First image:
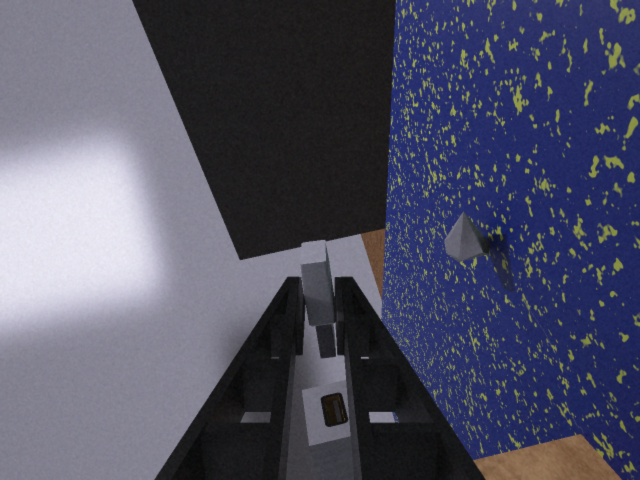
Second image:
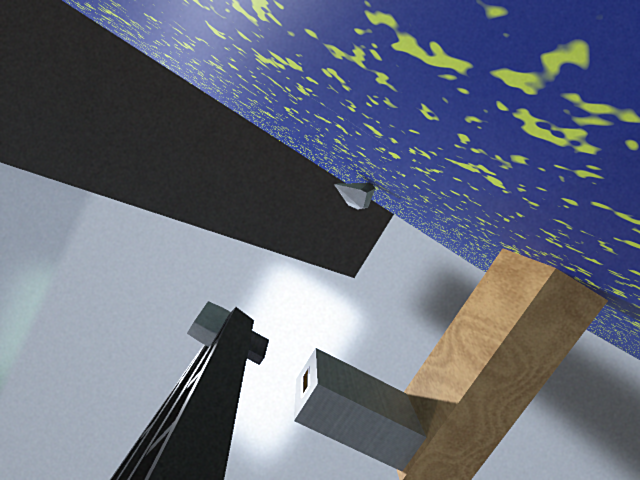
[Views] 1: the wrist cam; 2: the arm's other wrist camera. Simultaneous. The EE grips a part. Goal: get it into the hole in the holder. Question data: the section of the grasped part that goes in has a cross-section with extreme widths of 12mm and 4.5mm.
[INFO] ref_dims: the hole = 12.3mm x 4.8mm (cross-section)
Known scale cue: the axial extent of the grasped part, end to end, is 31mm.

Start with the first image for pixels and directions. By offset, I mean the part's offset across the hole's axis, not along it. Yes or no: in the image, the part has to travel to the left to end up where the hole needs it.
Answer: Yes
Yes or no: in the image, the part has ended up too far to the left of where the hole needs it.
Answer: No
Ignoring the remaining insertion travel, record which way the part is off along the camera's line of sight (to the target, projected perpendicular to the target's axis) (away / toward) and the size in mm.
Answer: Away, 2 mm
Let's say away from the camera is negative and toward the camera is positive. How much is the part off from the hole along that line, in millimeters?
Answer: -2 mm
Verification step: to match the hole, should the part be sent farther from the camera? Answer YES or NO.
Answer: NO
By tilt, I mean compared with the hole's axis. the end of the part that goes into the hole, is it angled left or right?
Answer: left
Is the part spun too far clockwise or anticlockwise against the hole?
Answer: clockwise
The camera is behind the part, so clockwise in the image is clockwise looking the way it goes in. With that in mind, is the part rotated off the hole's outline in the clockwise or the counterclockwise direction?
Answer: It's rotated off in the clockwise direction.
